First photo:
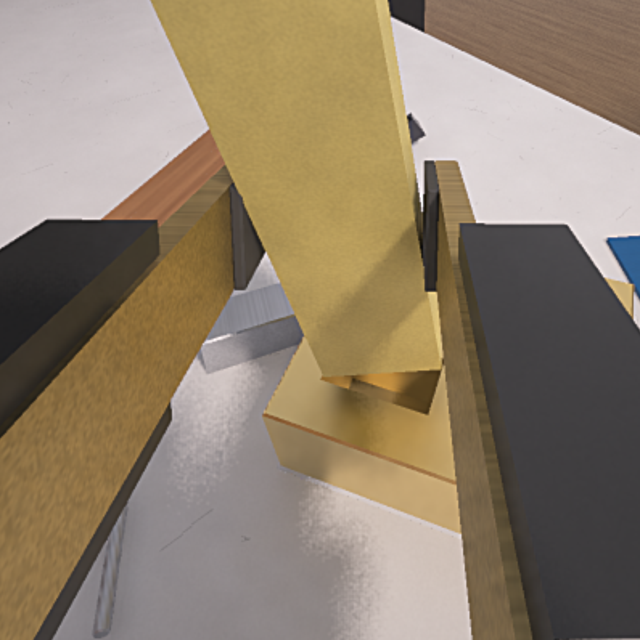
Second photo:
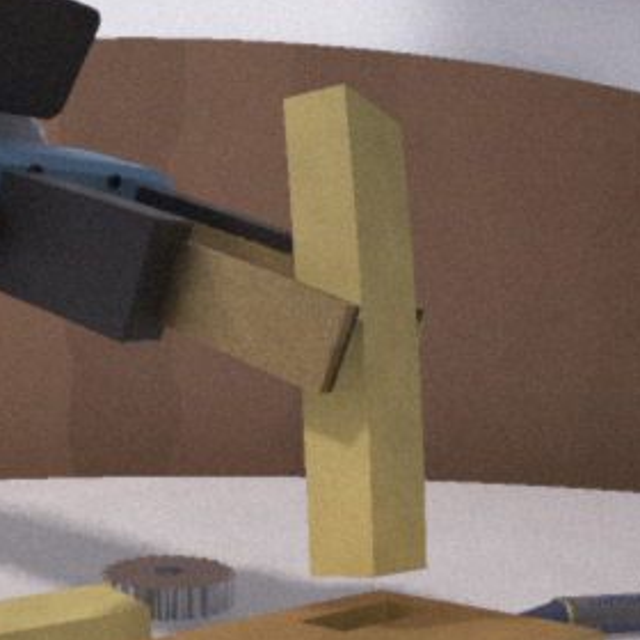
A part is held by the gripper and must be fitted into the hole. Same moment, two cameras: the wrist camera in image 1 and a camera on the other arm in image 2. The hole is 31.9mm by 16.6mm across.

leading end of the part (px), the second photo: (370, 572)
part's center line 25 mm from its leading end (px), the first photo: (368, 293)
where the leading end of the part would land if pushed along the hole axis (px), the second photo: (371, 616)
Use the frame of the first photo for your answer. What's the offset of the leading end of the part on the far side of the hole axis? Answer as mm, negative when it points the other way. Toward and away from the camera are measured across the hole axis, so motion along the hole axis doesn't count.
1.3
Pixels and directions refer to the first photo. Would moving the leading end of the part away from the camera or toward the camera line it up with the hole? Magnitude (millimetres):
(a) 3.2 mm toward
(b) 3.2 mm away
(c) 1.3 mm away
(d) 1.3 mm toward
d
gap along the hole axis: 10.9 mm
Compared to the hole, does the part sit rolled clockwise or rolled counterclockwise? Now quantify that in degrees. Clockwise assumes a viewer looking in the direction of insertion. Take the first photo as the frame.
19° counterclockwise
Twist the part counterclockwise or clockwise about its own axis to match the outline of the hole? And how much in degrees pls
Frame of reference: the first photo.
19° clockwise
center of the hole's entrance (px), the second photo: (367, 615)
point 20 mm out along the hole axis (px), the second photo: (365, 534)
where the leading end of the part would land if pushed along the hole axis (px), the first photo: (385, 364)
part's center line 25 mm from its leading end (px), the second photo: (367, 469)
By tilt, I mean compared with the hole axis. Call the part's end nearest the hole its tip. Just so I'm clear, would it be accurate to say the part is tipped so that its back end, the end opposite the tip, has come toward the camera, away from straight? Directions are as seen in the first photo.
Yes
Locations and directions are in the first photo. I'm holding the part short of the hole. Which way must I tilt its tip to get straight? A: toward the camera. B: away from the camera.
A
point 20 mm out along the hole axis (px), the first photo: (379, 329)
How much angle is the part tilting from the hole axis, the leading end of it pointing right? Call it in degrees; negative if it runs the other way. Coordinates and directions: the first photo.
6
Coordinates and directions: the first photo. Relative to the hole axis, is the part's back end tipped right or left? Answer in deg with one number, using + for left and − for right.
6
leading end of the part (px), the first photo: (383, 343)
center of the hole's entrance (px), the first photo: (383, 369)
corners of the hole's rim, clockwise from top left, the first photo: (344, 328), (445, 358), (428, 415), (320, 379)
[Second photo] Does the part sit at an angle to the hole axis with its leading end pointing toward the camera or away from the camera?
toward
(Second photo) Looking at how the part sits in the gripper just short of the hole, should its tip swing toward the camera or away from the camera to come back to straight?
Its tip should swing 6° away from the camera.
